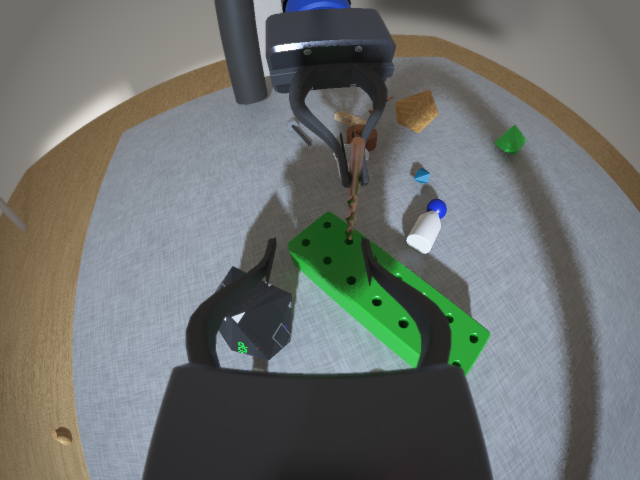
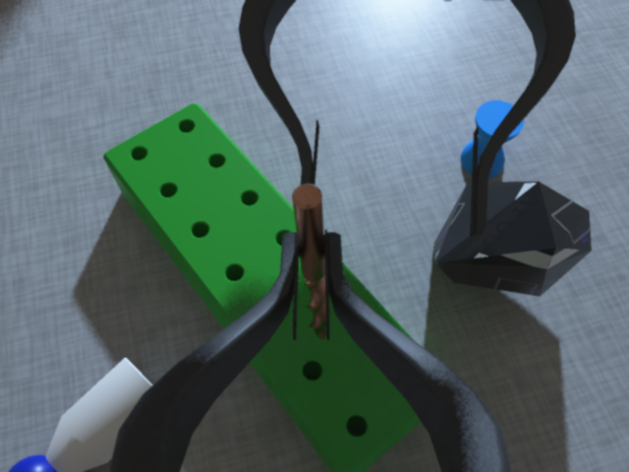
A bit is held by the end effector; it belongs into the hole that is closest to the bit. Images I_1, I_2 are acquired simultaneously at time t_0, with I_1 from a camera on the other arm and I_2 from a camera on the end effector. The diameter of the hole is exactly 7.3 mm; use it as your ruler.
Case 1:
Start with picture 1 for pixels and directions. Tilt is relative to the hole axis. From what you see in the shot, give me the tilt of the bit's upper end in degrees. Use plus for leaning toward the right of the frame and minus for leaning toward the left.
2°
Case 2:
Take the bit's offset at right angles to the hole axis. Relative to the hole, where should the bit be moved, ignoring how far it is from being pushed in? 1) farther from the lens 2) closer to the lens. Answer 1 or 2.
1
